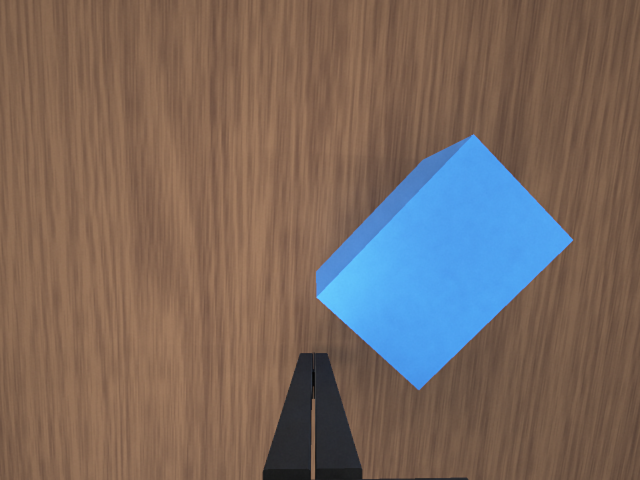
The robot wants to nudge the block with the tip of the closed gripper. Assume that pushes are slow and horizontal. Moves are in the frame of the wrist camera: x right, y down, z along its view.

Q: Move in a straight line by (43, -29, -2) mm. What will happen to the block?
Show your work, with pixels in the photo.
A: The push goes from (313, 364) to (393, 311).
In the photo, it goes mostly right.
The center of mass is at (421, 258). Projected to the push's height, it's at (411, 254).
The push's line passes below the center of mass.
Pushing right, below the center of mass, turns it counterclockwise.
Answer: It slides, and turns counterclockwise by about 15° (seen from above).
